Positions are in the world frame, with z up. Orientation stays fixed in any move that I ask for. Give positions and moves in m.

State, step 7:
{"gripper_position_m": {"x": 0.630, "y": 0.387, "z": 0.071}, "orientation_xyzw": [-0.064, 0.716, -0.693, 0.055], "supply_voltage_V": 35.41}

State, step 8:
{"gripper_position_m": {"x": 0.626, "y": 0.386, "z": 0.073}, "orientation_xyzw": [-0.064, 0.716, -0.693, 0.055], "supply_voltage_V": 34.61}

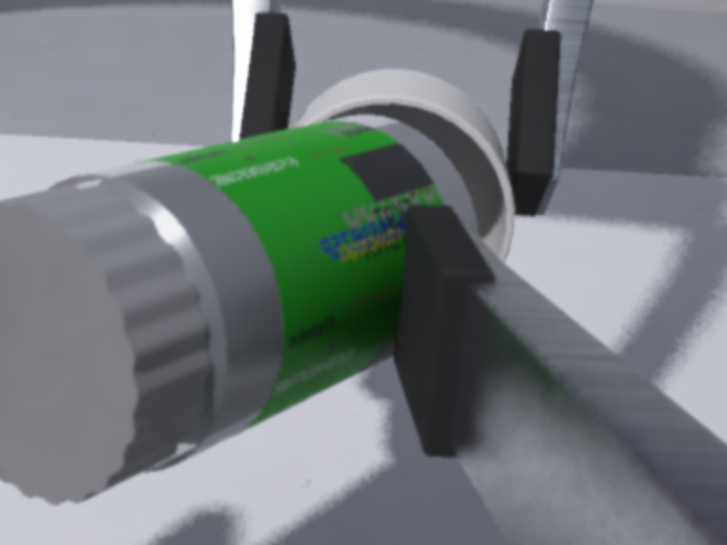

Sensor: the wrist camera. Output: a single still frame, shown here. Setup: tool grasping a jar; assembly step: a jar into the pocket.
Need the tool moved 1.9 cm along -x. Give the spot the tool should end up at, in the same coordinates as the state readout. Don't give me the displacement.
{"x": 0.607, "y": 0.386, "z": 0.073}
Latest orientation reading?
[-0.064, 0.716, -0.693, 0.055]
